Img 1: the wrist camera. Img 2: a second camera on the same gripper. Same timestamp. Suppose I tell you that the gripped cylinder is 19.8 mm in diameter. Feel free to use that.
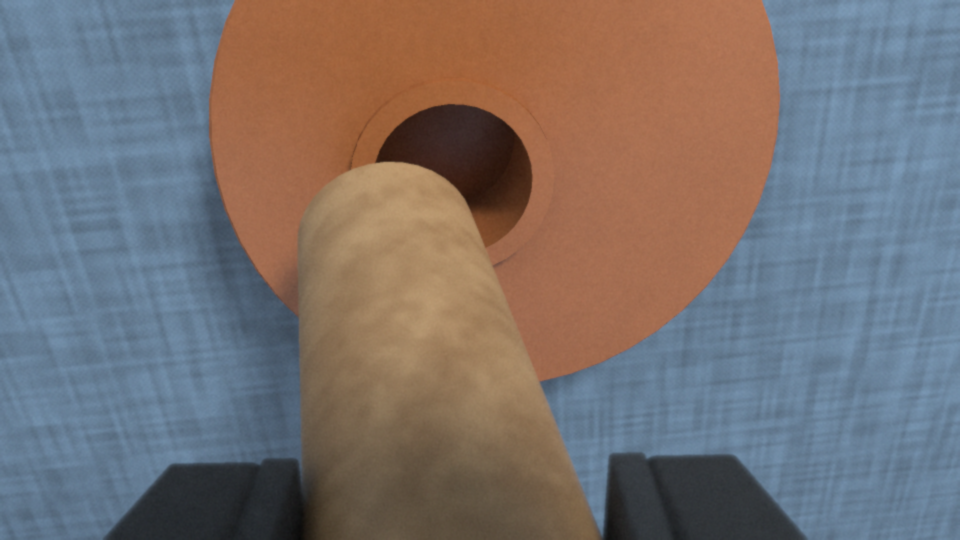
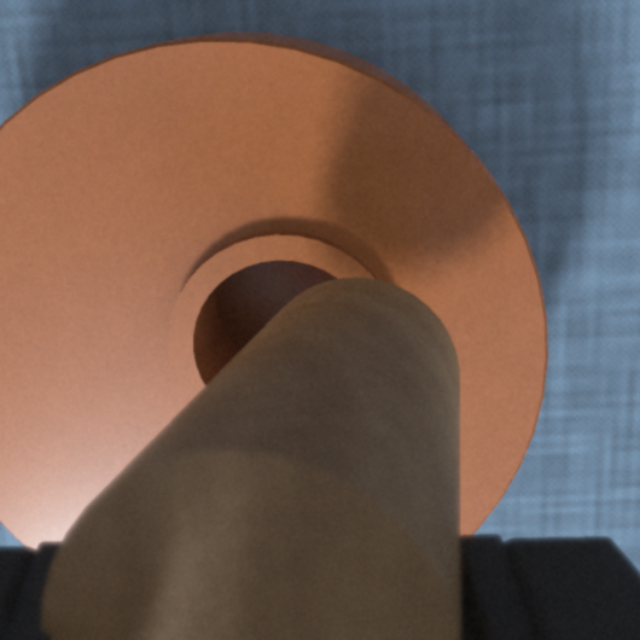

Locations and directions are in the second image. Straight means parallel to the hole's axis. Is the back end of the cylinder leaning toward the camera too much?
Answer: Yes

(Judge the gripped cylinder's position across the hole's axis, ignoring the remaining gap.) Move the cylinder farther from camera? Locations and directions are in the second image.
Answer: Yes

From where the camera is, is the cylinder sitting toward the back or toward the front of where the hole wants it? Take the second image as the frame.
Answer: front

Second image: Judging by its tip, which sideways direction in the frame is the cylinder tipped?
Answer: Right

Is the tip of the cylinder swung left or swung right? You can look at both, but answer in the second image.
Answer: It's swung right.

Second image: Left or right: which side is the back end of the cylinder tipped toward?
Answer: Left

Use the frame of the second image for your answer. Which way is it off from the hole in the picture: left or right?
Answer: Right

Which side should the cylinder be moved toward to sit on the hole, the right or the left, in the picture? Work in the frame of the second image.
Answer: left
